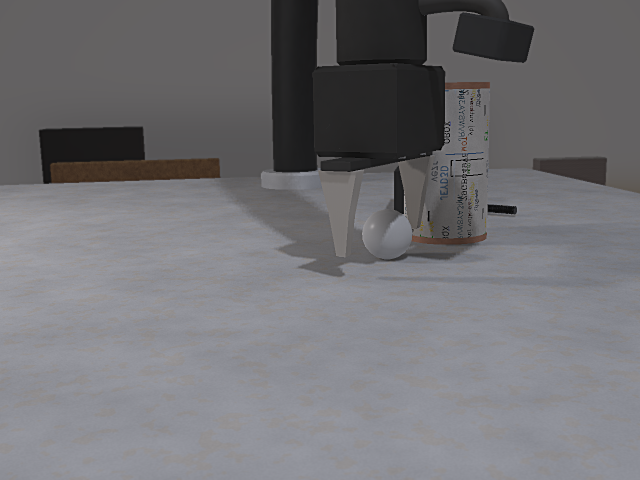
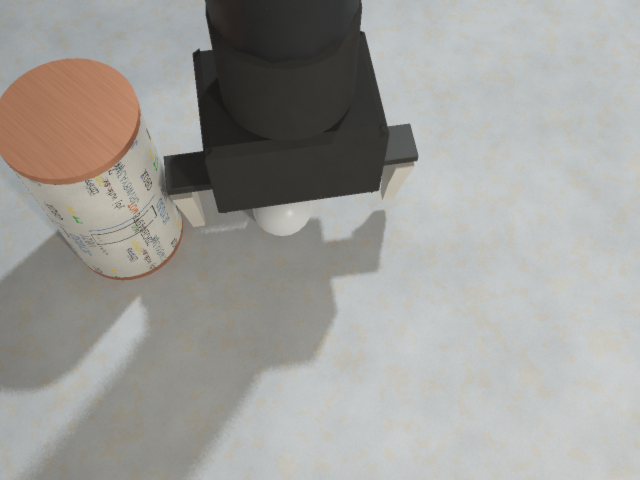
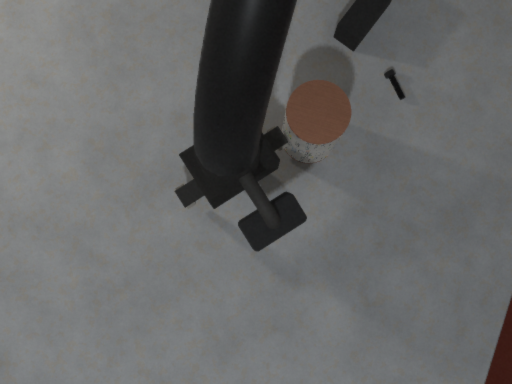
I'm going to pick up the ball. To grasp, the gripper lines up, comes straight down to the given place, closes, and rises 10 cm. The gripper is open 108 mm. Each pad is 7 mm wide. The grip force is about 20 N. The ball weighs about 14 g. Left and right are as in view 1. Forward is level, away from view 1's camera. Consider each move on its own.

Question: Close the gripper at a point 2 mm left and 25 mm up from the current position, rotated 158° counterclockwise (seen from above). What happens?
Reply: The fingers miss it, and close on air.

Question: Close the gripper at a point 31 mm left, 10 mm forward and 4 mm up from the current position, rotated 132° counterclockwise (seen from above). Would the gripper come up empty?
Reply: Yes.

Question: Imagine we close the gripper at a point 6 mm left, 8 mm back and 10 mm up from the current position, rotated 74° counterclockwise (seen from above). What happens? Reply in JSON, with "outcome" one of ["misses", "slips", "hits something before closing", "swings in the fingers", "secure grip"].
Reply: {"outcome": "slips"}

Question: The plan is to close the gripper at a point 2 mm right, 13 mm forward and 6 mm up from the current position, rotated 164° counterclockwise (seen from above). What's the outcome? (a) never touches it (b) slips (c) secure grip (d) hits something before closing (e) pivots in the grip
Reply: d

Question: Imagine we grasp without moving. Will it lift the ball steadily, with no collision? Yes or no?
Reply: Yes

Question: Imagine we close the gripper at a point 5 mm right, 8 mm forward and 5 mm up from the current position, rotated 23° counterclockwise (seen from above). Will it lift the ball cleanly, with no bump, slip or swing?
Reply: Yes

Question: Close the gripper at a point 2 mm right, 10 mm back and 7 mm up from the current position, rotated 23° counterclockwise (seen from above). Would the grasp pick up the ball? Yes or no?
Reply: Yes
